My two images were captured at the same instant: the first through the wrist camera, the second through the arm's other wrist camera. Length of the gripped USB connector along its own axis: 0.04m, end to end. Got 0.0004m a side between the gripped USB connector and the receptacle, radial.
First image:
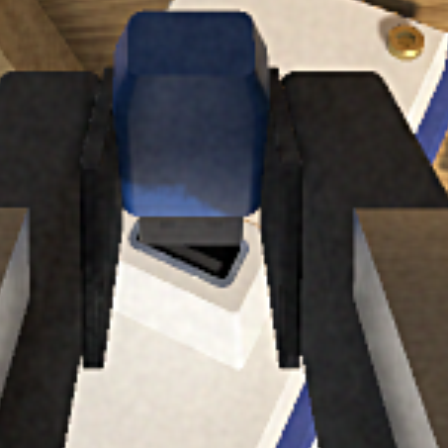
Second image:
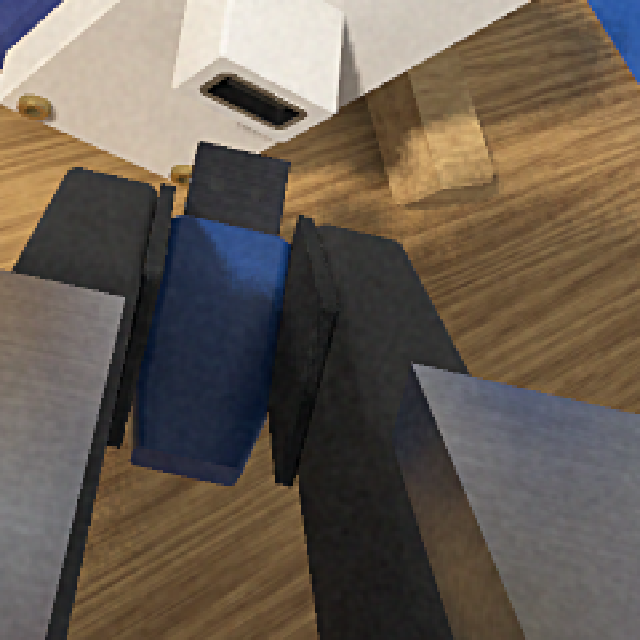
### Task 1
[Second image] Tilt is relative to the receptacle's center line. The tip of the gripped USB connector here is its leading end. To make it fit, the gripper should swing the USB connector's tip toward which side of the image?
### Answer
Left

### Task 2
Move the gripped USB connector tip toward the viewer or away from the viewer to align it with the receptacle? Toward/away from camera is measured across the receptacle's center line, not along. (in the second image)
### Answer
Away

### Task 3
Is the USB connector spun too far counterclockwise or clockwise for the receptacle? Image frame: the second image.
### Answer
Counterclockwise

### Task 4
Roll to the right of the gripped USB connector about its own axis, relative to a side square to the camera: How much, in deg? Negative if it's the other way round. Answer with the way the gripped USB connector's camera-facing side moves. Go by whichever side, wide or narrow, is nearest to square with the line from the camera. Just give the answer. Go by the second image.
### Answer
5

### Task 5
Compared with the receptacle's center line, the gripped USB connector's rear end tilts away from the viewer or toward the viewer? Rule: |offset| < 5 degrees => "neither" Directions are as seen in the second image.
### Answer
neither
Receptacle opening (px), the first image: (188, 243)
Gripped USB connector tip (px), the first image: (191, 227)
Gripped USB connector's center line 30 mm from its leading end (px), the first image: (191, 96)
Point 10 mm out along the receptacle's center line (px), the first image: (184, 206)
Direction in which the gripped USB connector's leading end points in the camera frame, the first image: [0.01, 0.63, 0.78]
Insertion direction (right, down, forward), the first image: [0.06, 0.64, 0.77]
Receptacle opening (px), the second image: (253, 101)
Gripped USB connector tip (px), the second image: (242, 158)
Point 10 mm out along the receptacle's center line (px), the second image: (245, 165)
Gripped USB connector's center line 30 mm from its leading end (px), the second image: (200, 381)
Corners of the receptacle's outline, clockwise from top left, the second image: (204, 90), (227, 75), (301, 113), (278, 126)
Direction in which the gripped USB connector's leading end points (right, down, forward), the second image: [0.17, -0.80, 0.58]
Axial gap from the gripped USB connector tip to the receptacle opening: 11 mm
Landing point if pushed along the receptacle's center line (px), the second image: (251, 88)
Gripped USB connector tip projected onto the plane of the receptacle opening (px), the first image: (195, 266)

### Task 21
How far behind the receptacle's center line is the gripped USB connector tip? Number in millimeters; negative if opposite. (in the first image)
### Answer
-3

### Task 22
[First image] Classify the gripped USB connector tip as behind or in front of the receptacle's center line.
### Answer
In front
